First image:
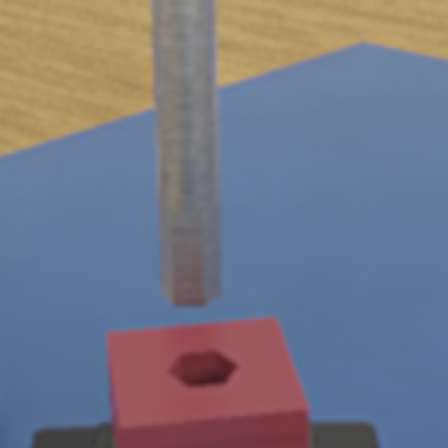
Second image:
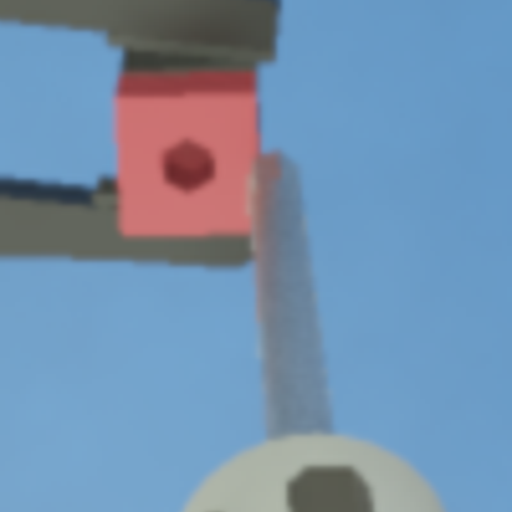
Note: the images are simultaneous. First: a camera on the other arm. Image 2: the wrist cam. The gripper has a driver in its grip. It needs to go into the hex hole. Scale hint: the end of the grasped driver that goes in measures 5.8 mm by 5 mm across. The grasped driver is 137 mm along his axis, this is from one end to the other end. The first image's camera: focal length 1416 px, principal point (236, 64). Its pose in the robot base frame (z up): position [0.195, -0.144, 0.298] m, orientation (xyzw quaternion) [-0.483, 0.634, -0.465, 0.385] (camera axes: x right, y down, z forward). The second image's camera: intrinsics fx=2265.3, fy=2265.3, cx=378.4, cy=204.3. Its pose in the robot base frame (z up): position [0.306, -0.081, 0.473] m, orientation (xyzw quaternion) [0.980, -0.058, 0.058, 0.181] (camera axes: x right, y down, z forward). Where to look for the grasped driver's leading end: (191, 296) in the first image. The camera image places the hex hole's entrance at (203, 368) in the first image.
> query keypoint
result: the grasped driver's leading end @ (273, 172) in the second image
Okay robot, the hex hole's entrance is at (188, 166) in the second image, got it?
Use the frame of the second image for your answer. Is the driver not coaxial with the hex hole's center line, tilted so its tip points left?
yes
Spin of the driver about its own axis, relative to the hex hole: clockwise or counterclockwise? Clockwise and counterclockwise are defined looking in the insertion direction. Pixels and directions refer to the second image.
clockwise
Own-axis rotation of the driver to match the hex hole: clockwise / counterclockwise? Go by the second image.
counterclockwise
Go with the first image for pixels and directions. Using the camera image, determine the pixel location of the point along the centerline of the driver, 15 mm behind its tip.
(187, 151)
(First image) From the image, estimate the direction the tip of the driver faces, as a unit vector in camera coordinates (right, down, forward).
[0.01, 0.95, 0.32]
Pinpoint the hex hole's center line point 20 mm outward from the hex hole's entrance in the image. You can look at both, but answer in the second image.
(181, 235)
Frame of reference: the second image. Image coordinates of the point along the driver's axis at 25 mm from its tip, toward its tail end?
(282, 261)
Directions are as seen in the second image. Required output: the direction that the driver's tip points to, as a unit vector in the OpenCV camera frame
[-0.08, -0.37, 0.93]
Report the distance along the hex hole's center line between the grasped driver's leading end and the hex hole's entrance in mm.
2.1 mm
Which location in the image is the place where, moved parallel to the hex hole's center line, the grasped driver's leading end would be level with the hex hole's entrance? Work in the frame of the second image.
(273, 165)
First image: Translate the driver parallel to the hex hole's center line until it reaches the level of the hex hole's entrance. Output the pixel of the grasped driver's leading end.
(191, 315)
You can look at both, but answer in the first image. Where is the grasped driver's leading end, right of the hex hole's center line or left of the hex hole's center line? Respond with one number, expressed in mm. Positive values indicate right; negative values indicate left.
-0.9
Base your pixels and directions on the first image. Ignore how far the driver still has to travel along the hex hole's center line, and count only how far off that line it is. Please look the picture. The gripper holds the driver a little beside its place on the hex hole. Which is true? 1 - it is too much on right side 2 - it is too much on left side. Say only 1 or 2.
2
